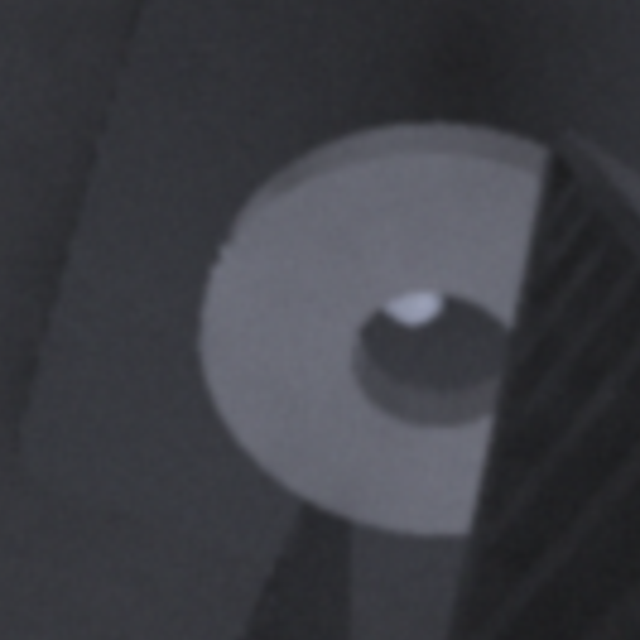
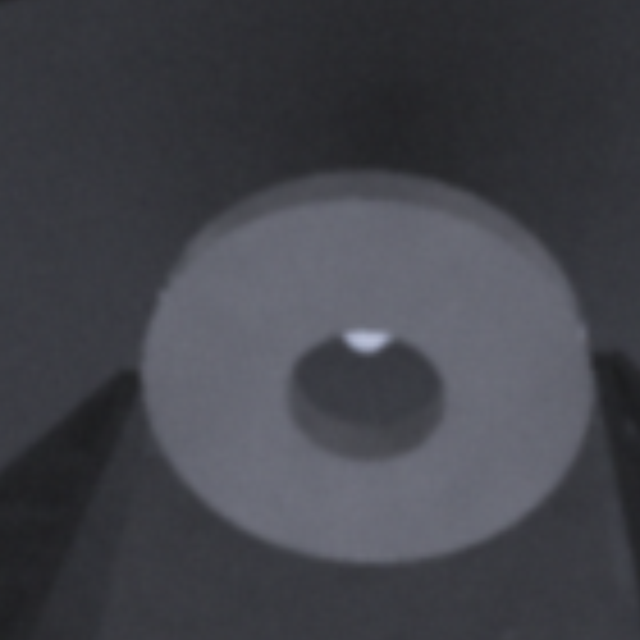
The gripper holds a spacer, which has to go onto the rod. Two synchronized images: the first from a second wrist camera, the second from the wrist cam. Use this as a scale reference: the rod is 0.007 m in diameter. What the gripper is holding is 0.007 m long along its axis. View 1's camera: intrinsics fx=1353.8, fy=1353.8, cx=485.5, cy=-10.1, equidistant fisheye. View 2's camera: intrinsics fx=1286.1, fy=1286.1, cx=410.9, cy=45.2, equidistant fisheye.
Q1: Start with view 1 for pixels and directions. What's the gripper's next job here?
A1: It's lined up and straight, so guide it straight on.
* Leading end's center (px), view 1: (438, 326)
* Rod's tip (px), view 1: (411, 305)
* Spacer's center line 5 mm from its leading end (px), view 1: (436, 351)
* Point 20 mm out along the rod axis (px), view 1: (398, 410)
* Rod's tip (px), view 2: (366, 331)
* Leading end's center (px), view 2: (368, 364)
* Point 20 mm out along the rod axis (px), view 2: (357, 431)
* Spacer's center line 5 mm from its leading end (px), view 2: (366, 388)
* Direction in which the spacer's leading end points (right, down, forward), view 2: [0.02, -0.35, 0.94]
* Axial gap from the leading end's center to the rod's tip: 1.7 mm
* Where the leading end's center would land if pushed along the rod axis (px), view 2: (369, 356)
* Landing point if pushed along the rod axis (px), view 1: (439, 318)
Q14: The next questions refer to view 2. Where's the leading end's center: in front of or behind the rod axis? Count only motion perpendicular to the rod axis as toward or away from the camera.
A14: Behind
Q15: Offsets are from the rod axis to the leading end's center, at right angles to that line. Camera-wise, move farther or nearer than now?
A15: Nearer
